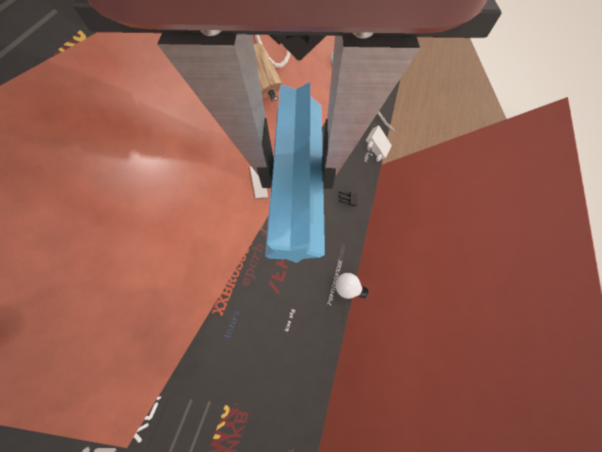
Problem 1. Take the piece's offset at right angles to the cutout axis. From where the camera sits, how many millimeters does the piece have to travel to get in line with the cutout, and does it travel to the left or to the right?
3 mm, to the left

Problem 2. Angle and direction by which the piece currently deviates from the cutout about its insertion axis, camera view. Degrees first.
19.4° clockwise

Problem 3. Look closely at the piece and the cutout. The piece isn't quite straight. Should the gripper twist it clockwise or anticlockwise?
anticlockwise

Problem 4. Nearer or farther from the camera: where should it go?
nearer

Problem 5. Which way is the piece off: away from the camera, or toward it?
away

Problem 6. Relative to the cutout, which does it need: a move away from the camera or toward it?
toward

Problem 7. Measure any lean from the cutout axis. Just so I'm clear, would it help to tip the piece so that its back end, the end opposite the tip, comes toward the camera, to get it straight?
No
